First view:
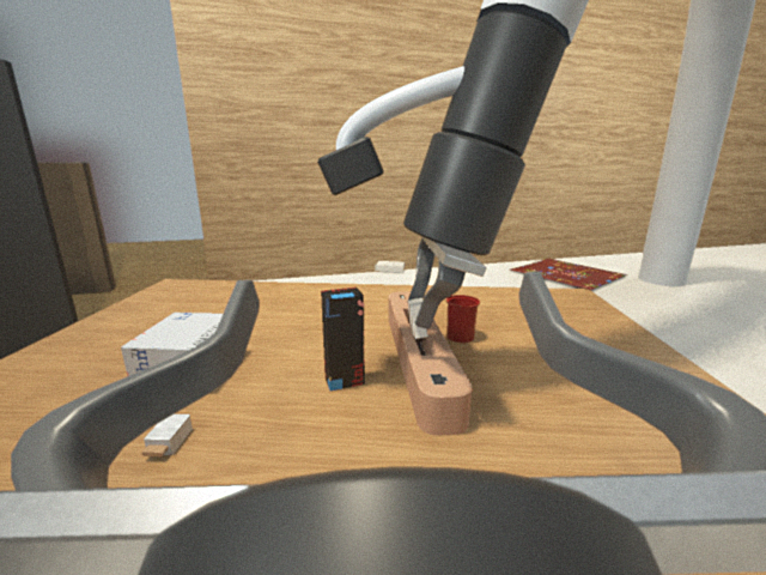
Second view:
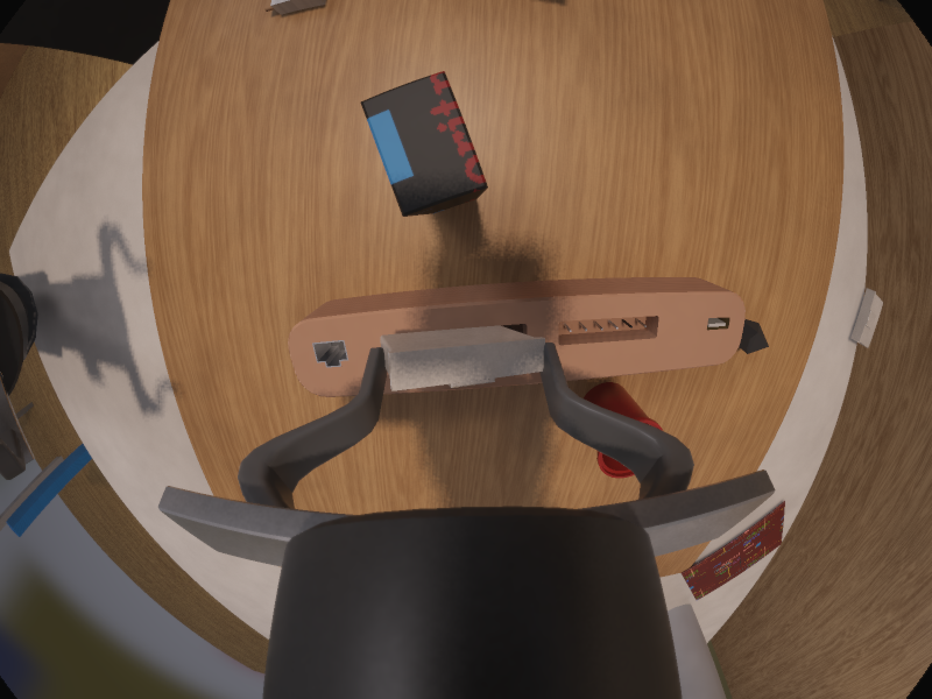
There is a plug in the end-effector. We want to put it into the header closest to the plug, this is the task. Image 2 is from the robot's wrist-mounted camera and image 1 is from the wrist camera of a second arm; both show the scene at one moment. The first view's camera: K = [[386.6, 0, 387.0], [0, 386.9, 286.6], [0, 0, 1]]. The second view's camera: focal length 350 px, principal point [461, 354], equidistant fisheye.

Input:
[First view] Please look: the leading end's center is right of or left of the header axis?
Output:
left
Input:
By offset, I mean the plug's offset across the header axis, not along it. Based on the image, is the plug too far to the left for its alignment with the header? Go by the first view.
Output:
Yes
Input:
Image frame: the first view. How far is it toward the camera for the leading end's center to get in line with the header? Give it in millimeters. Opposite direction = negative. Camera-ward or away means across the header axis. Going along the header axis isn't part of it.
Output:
-8
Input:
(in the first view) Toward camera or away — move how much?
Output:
8 mm away from the camera.
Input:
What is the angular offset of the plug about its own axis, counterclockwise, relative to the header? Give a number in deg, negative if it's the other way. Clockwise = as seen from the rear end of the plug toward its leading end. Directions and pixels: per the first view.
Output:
-5
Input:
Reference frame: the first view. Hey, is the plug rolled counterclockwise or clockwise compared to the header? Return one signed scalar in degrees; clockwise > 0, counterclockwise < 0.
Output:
5
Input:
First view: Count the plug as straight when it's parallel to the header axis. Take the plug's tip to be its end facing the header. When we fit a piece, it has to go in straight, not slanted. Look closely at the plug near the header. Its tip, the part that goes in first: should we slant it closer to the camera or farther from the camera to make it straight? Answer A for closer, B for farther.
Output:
B
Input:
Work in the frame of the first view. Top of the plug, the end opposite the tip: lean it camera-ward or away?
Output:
Camera-ward
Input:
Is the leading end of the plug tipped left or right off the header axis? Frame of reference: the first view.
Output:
right
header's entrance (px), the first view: [421, 342]
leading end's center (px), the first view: [419, 334]
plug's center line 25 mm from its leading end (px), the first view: [413, 300]
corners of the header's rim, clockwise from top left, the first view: [411, 331], [422, 331], [433, 355], [421, 355]
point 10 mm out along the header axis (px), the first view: [422, 330]
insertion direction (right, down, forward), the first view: [-0.01, 0.95, 0.31]
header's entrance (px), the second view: [469, 340]
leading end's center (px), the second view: [443, 343]
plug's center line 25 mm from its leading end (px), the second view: [473, 362]
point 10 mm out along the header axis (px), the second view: [469, 351]
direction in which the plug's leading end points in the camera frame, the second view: [-0.33, -0.22, 0.92]
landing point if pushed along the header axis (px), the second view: [445, 332]
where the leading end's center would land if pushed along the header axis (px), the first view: [419, 347]
